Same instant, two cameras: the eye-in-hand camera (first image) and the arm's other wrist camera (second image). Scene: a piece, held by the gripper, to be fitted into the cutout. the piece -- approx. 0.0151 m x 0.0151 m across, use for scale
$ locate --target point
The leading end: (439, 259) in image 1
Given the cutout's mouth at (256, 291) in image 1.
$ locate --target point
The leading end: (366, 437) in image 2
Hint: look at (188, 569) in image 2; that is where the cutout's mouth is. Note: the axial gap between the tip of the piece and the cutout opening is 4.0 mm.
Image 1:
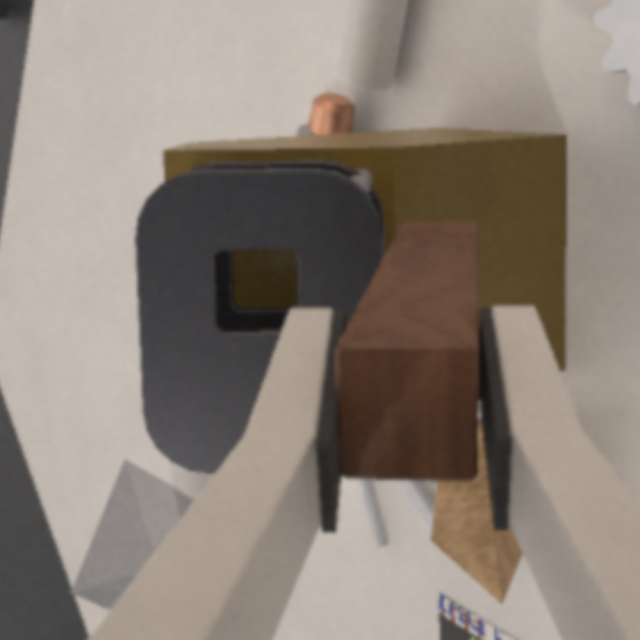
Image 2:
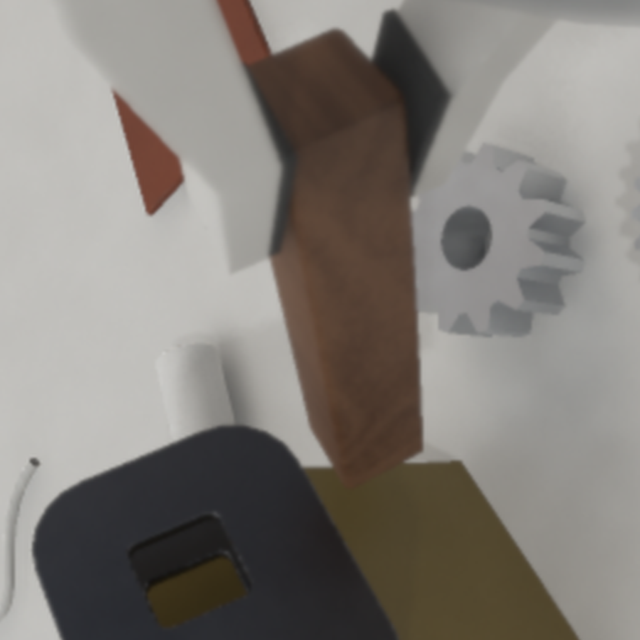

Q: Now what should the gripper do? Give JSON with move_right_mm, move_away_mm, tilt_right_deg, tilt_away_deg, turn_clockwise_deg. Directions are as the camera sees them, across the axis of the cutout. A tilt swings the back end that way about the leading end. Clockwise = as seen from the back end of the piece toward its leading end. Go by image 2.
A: {"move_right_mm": -32.5, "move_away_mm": -17.4, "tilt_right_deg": 4, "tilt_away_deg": 1, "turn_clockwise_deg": 0}
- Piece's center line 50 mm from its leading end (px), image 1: (423, 331)
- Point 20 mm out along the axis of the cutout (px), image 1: (237, 317)
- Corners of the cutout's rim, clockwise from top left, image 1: (213, 250), (297, 249), (299, 331), (216, 332)
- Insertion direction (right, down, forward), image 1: [0.00, -0.11, 0.99]
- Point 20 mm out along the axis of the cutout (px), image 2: (169, 517)
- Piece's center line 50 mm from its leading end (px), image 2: (340, 258)
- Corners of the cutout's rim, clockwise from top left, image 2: (124, 547), (215, 508), (255, 590), (160, 631)
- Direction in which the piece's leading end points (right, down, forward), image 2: [0.20, 0.65, 0.73]
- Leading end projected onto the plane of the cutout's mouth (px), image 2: (366, 449)
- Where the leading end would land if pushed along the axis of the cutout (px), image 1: (438, 255)
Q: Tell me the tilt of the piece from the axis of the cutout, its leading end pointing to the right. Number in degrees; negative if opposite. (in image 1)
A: 4.3
